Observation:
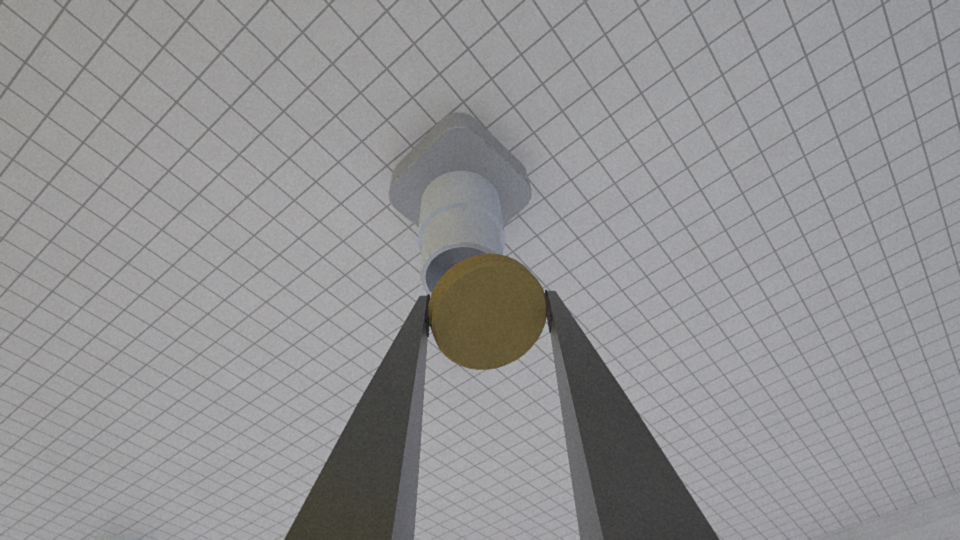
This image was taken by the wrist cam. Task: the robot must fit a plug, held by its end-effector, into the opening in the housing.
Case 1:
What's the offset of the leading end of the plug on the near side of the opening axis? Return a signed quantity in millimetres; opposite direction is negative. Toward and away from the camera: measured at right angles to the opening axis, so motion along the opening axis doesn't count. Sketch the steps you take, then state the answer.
Leading end at x=473, y=288, opening at x=463, y=277
Gap along the axis ≈ 10.0 mm
Pushed straight in, it lands at x=472, y=272
Its miss has a component of 4.5 px to the near side
Scale that way ≈ 2.0 px/mm
Offset = 4.5 / 2.0 = 2.2 mm
So: 2.2

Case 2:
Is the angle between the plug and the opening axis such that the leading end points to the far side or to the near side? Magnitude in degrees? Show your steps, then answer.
Leading end at x=473, y=288
20 mm back along its center line: x=487, y=311
If it were straight, that would be at x=475, y=325
The difference has a component of 10.9 px to the near side
At about 2.14 px/mm, that's 10.9 / 2.14 = 5.1 mm
Its back end leans asin(5.1 / 20) = 15° that way, so its leading end points to the far side
So: Far side, 15 degrees

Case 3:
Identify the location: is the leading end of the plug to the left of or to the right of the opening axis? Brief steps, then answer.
Leading end at x=473, y=288, opening at x=463, y=277
Gap along the axis ≈ 10.0 mm
Pushed straight in, it lands at x=472, y=272
Its miss has a component of 9.7 px right
Scale that way ≈ 2.53 px/mm
Offset = 9.7 / 2.53 = 3.8 mm
So: Right
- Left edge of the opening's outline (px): x=425, y=279
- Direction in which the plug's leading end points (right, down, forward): [-0.25, -0.36, 0.90]
